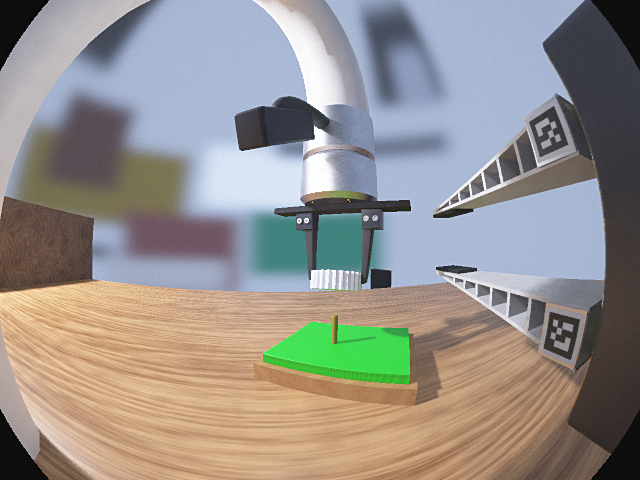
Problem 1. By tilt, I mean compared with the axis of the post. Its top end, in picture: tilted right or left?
right
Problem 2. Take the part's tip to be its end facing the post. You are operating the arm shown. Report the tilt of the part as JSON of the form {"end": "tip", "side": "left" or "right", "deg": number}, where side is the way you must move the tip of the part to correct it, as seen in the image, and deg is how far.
{"end": "tip", "side": "right", "deg": 3}
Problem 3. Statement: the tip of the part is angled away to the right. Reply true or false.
false
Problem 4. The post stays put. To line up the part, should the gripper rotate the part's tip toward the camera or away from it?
Rotate the tip 11° away from the camera.
